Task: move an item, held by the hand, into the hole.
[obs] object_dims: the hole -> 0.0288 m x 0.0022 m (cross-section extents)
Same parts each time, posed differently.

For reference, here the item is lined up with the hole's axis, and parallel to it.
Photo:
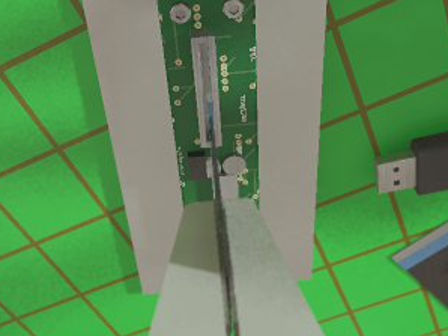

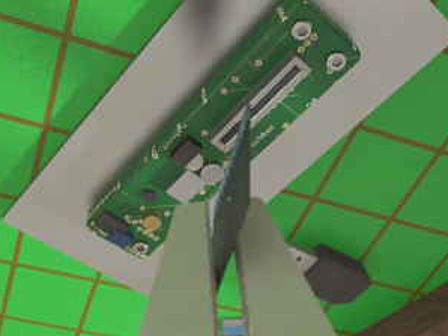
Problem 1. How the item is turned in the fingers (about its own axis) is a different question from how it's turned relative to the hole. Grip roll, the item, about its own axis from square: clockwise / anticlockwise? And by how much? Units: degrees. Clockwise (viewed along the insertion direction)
20° clockwise
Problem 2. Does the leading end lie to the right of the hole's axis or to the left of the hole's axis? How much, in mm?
8.8 mm left
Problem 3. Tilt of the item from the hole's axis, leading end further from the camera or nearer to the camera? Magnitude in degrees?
10° further
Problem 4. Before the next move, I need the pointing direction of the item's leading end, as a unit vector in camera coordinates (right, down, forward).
[0.07, -0.53, 0.84]

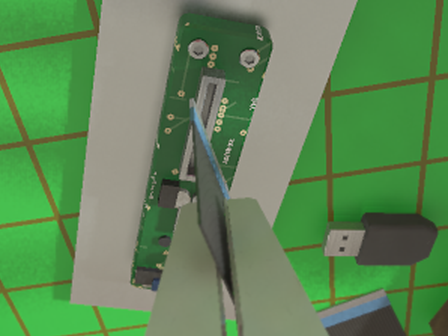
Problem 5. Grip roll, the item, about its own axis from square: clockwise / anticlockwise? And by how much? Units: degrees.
14° anticlockwise
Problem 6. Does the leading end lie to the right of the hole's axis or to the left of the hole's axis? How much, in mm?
2.0 mm right
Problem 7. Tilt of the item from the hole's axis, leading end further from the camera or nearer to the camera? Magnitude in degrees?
3° further
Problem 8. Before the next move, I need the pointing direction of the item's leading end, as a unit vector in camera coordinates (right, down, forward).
[-0.04, -0.62, 0.78]

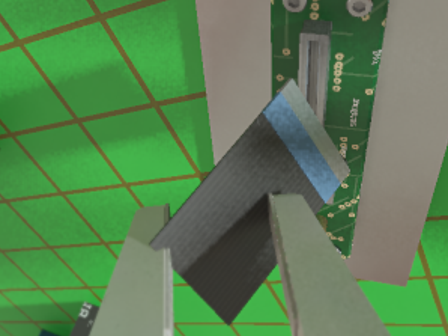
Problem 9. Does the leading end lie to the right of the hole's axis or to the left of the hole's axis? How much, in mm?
3.9 mm right
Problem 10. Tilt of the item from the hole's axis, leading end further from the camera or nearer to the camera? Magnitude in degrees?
17° nearer
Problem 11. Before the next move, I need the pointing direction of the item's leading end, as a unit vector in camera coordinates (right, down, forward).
[0.62, -0.74, 0.25]

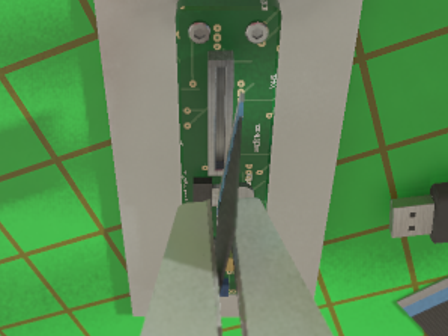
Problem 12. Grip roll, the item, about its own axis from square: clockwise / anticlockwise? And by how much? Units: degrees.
13° clockwise
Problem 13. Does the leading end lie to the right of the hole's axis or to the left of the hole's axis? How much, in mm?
2.4 mm right
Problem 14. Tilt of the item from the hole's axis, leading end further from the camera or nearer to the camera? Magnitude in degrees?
0°
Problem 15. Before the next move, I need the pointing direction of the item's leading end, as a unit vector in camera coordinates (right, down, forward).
[0.08, -0.65, 0.75]

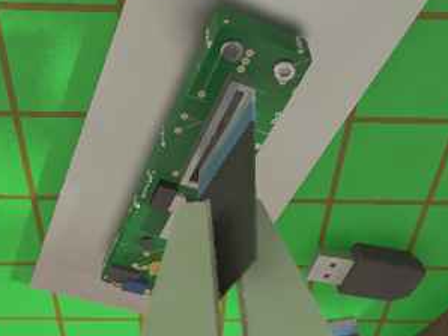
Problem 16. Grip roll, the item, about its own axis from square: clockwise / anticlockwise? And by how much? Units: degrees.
28° clockwise
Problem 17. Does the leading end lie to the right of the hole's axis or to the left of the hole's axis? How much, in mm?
2.4 mm right
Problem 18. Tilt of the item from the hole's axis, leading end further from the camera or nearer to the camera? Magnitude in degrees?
6° nearer
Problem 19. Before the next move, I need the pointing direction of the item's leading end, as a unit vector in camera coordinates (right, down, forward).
[0.04, -0.77, 0.64]

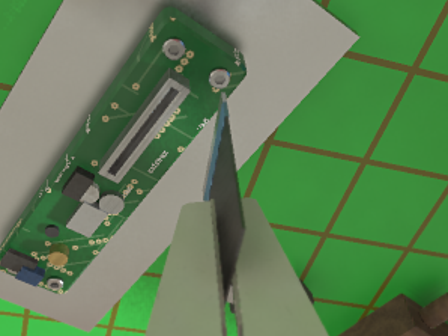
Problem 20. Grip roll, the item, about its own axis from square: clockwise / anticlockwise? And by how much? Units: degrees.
13° clockwise
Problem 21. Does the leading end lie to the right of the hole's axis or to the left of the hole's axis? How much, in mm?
16.9 mm right
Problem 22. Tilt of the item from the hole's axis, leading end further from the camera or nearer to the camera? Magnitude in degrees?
0°
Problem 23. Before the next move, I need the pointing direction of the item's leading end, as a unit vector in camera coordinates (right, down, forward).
[-0.05, -0.66, 0.75]

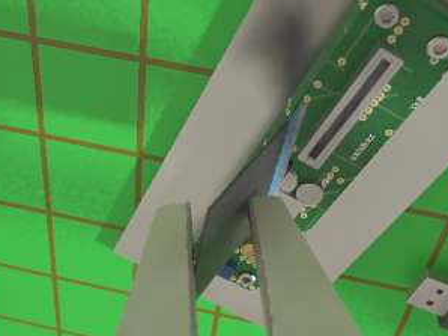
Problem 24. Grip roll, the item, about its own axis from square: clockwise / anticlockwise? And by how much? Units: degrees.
16° clockwise
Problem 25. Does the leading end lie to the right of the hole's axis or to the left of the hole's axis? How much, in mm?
11.6 mm left
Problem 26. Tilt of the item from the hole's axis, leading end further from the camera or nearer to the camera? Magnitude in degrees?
2° further
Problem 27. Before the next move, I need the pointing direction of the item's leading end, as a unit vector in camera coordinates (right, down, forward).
[0.48, -0.54, 0.69]
